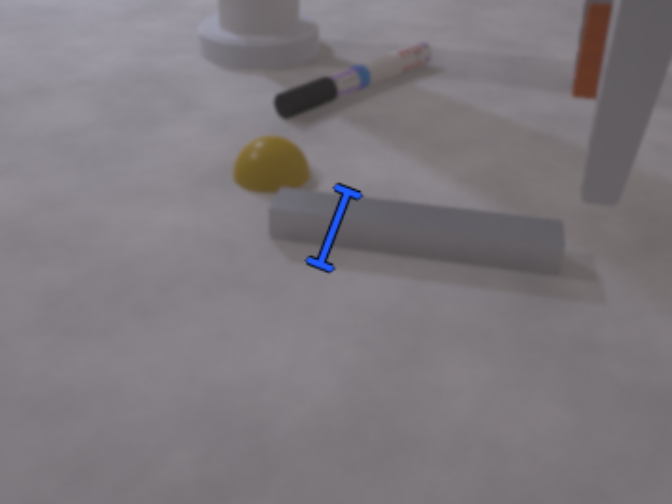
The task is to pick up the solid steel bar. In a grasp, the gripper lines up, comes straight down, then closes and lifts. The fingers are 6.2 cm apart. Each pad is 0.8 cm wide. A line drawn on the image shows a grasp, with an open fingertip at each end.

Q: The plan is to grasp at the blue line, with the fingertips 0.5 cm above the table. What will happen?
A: It's held firmly, and lifts cleanly.
